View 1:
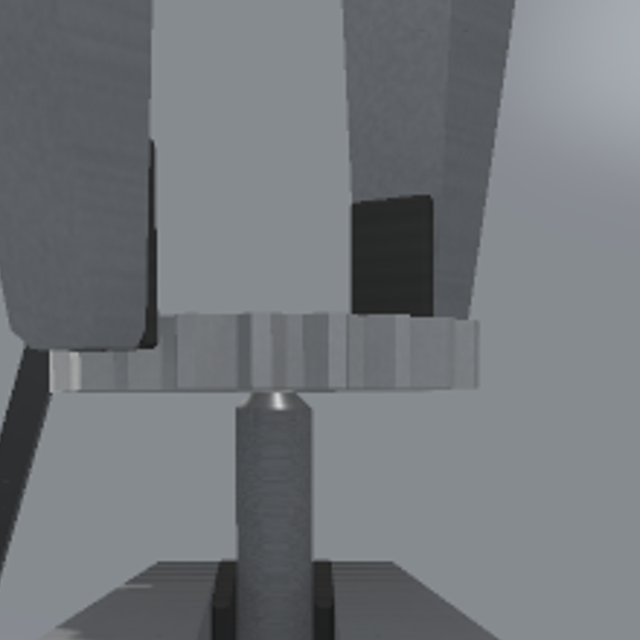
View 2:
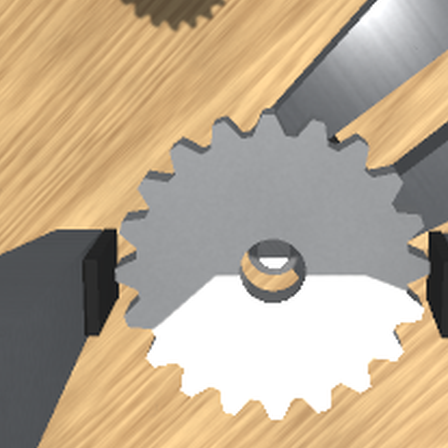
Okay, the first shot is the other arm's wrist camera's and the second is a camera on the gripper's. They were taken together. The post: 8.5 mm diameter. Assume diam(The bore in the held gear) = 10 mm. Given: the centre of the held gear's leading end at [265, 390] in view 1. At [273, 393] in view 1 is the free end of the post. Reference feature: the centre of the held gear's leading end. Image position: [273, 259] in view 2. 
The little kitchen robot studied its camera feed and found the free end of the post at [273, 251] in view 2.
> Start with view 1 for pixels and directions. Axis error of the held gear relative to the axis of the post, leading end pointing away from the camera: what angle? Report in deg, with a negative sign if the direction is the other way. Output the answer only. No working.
0
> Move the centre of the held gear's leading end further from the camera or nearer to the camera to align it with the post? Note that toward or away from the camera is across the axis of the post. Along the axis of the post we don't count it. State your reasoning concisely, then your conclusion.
View 1: leading end at [265, 390], post at [273, 393]
View 2: leading end at [273, 259], post at [273, 251]
Let g be the gap along the axis, d the offset away from view 1's camera, and s the offset to the right in view 1
s ≈ -0.9 mm
In view 1 it looks 0.3 mm out along the axis: 1.0 g - 0.02 d = 0.3
In view 2 it looks 0.0 mm across the axis (right is positive): -0.75 d - 0.66 s = 0.0
Solving: g = 0.3 mm, d = 0.8 mm
=> nearer
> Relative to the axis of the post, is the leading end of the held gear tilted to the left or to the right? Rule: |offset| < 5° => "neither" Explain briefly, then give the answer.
Leading end at [265, 390]
10 mm back along its center line: [264, 298]
If it were straight, that would be at [264, 298]
The difference has a component of 0.0 px to the right
At about 9.15 px/mm, that's 0.0 / 9.15 = 0.0 mm
Its rear end leans asin(0.0 / 10) = 0° that way
=> neither
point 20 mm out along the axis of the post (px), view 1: [271, 206]
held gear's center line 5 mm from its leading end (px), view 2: [272, 268]
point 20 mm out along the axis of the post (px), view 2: [271, 286]
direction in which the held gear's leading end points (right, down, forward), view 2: [-0.02, -0.24, 0.97]
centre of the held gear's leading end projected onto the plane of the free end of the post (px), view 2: [273, 259]
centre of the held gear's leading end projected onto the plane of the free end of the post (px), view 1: [265, 393]
